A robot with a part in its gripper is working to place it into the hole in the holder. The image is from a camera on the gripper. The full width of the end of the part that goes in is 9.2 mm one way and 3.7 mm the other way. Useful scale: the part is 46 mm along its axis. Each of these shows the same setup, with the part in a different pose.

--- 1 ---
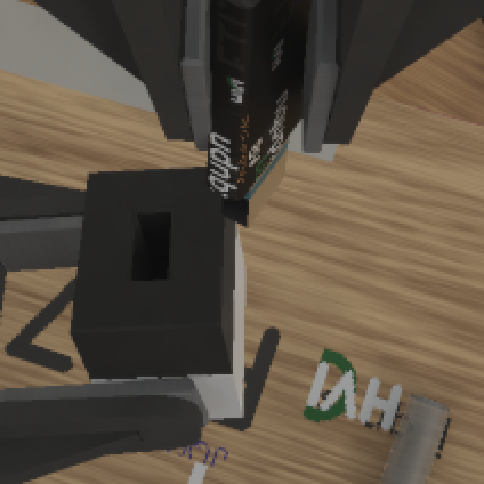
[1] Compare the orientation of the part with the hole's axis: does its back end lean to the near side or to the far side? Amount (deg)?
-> 3° to the near side

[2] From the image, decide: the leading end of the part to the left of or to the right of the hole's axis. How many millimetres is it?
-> 13.9 mm right
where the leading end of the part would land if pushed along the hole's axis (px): (255, 218)
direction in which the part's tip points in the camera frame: [-0.09, 0.60, 0.79]
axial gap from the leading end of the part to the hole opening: 3.9 mm

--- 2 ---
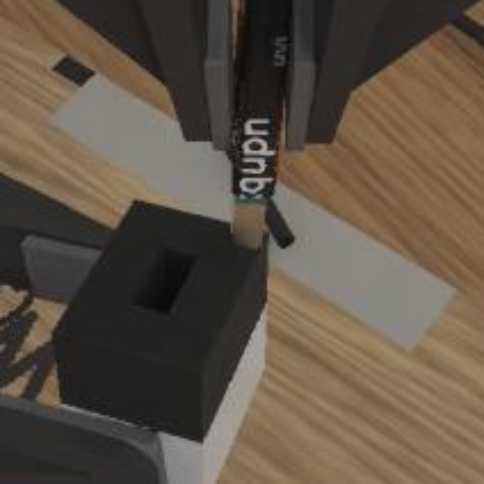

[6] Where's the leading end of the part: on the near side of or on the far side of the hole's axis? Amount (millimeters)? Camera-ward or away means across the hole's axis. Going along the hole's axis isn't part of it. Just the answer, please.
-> 4.8 mm to the far side

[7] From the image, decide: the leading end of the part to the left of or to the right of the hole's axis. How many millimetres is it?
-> 9.9 mm right
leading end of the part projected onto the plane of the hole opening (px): (244, 247)
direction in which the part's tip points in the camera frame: [-0.11, 0.78, 0.62]
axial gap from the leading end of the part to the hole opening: 3.7 mm

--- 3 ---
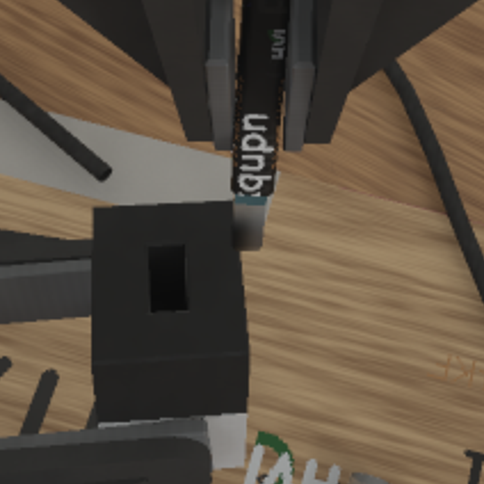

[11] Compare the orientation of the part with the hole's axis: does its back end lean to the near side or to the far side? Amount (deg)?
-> 9° to the far side

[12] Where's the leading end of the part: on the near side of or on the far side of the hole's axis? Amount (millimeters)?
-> 2.9 mm to the far side

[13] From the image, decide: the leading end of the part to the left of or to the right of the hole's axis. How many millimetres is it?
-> 9.8 mm right
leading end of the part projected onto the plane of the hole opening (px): (245, 256)
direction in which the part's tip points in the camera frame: [-0.10, 0.81, 0.58]
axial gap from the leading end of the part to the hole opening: 5.3 mm
